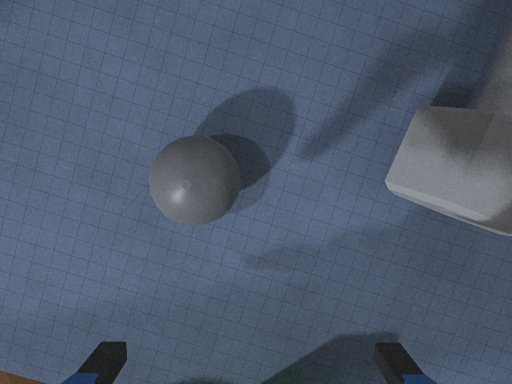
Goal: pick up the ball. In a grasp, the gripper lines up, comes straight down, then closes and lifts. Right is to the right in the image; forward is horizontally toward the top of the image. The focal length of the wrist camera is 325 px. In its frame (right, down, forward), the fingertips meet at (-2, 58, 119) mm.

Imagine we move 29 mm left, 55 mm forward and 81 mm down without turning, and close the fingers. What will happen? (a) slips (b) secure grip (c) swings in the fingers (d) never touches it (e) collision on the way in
b

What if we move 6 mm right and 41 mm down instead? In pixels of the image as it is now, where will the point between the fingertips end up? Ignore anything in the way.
(264, 300)

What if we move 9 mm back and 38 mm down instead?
(251, 320)

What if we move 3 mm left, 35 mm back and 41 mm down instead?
(246, 368)

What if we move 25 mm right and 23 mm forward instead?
(320, 291)

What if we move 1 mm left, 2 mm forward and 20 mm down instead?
(247, 318)

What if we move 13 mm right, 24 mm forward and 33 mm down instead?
(279, 259)

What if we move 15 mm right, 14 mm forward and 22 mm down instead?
(286, 288)
